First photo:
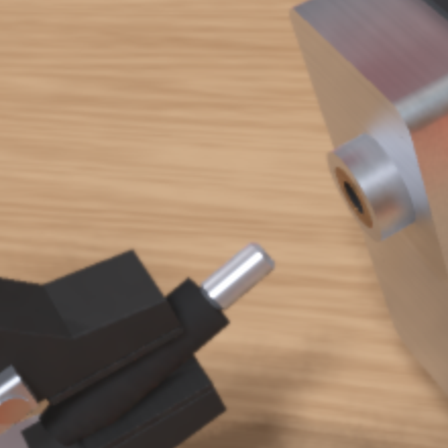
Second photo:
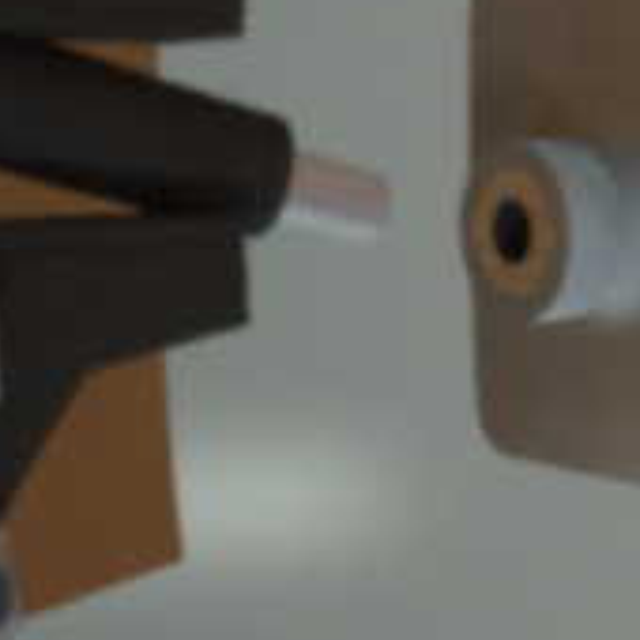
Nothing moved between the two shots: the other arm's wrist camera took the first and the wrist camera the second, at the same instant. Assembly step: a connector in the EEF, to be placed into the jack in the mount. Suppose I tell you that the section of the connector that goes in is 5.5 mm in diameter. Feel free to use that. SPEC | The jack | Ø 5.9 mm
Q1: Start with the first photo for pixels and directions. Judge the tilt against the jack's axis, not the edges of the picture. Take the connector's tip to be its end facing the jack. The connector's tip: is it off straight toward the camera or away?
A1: Toward, by 8.5°.

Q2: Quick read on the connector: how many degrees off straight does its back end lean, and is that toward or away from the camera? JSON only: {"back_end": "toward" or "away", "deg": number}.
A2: {"back_end": "away", "deg": 8.5}

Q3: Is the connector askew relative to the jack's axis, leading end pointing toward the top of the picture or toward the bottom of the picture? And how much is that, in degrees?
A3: up, 11.5 deg

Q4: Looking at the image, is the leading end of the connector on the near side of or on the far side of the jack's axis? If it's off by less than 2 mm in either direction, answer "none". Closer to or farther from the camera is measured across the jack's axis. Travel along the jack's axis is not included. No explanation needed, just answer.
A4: far side

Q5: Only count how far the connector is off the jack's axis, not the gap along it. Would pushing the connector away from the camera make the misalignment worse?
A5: Yes
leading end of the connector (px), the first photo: [266, 252]
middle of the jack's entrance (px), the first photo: [353, 197]
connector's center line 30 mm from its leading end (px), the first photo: [107, 385]
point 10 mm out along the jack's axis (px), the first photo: [296, 228]
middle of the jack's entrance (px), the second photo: [512, 231]
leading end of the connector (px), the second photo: [379, 208]
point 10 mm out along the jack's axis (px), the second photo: [421, 237]
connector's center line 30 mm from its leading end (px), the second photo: [43, 111]
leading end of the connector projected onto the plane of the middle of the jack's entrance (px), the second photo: [522, 201]
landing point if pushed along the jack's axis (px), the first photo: [353, 204]

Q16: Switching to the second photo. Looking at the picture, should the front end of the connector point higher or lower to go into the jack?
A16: higher

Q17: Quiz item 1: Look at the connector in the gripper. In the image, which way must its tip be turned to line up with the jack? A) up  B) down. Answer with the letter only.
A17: A

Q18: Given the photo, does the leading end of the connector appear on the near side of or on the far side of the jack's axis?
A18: near side

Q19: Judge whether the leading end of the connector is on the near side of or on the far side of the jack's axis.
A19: near side
